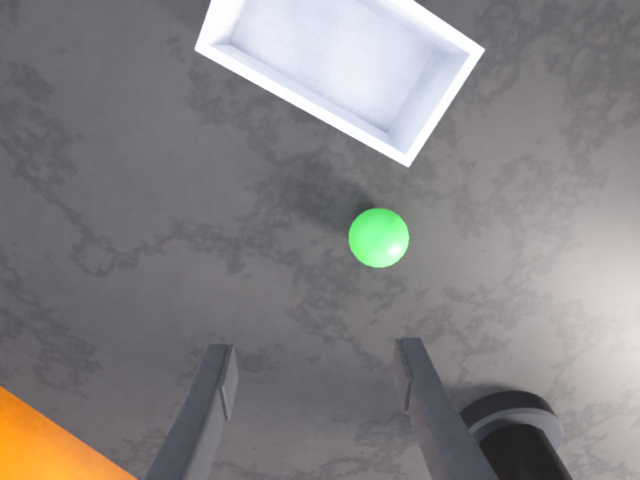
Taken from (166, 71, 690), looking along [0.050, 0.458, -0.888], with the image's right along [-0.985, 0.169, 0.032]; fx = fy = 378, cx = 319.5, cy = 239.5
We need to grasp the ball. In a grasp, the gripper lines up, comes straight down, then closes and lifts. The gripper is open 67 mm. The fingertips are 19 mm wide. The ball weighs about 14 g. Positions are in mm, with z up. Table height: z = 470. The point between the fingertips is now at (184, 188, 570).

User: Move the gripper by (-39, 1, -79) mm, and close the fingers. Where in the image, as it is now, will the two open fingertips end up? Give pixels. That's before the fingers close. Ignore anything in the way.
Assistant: (320, 254) and (430, 251)

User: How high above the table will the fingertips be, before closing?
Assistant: 20 mm

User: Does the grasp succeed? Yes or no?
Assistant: Yes

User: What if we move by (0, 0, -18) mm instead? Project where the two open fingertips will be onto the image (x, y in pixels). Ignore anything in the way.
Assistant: (242, 332) and (385, 327)

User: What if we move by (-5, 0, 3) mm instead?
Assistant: (246, 364) and (406, 358)

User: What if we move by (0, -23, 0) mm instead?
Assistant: (220, 318) and (388, 313)

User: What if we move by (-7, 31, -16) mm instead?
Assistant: (272, 380) and (405, 375)

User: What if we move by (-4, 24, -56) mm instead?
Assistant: (269, 318) and (384, 314)

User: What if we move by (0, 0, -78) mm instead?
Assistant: (257, 265) and (367, 261)

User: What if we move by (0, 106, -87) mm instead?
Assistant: (293, 376) and (381, 373)

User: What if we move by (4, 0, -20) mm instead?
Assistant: (234, 329) and (375, 325)
